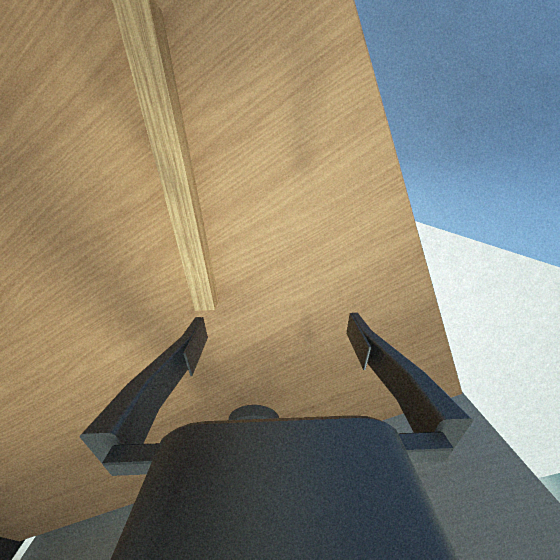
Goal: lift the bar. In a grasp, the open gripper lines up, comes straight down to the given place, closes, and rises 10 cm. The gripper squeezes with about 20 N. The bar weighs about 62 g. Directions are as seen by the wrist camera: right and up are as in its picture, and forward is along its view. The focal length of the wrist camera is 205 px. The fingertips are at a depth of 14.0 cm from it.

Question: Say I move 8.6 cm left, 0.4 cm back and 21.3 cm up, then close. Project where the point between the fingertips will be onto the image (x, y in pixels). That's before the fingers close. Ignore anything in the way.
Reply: (148, 5)

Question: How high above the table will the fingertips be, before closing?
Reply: 0.6 cm

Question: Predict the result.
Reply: It's held firmly, and lifts cleanly.
